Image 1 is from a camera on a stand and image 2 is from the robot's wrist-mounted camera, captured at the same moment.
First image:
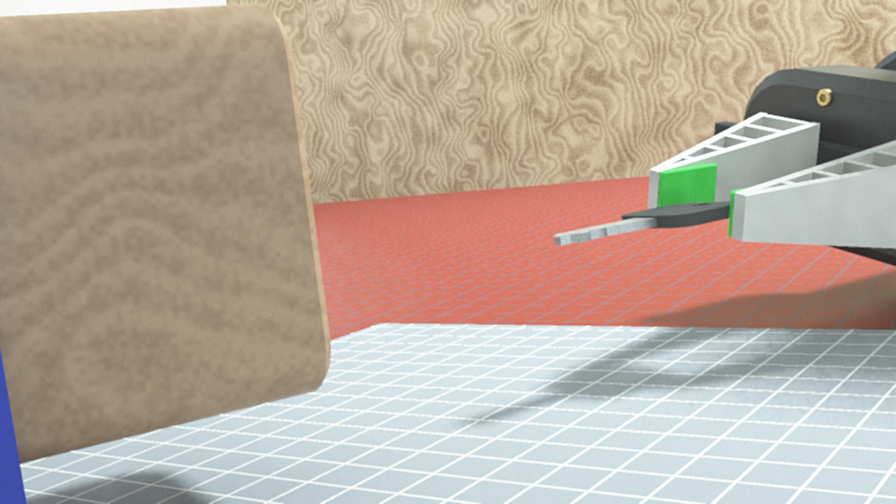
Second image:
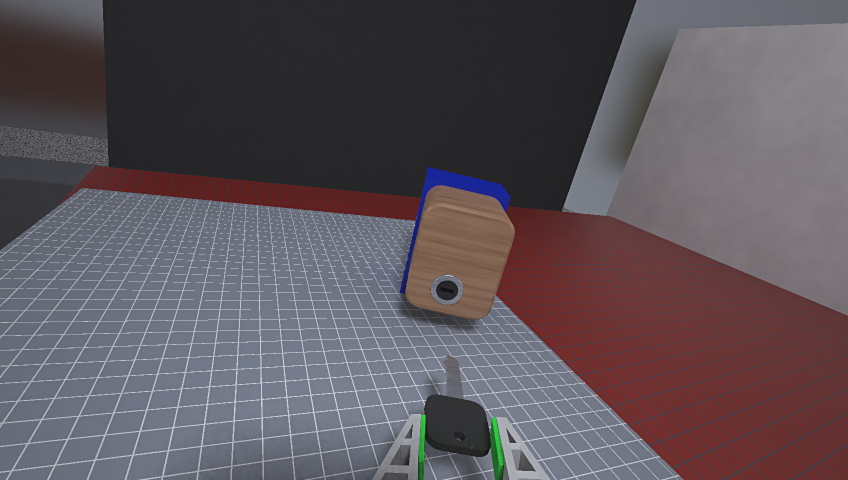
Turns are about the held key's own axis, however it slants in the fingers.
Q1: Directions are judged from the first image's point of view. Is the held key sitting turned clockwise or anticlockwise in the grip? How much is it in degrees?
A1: Anticlockwise, 13 degrees
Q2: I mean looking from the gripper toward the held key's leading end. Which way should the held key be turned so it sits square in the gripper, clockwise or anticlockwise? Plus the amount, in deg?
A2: Anticlockwise, 13 degrees
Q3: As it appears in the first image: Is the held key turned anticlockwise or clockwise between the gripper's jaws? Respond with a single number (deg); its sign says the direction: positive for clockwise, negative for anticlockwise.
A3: -13
